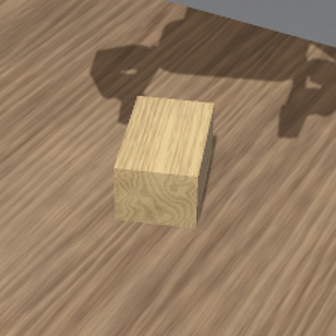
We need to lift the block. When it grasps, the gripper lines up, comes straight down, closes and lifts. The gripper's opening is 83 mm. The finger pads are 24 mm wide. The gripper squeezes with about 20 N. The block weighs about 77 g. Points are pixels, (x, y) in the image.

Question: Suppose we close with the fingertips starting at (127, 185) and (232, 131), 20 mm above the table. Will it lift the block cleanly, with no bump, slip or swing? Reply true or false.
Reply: false
